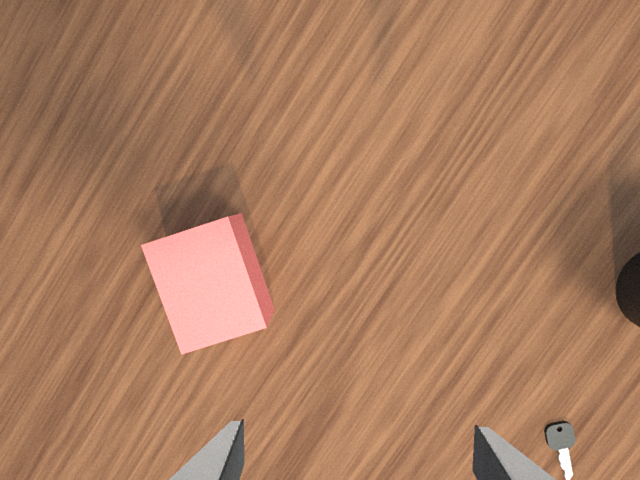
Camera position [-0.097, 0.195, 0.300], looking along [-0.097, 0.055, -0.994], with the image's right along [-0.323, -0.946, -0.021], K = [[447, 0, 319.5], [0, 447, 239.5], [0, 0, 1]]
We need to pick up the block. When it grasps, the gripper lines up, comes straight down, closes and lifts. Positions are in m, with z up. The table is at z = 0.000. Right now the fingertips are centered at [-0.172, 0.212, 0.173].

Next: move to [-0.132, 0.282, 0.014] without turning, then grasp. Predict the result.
It's held firmly, and lifts cleanly.

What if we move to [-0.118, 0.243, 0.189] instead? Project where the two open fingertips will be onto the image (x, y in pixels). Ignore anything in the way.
[50, 325] and [315, 331]

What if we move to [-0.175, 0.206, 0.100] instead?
[288, 357] and [437, 361]
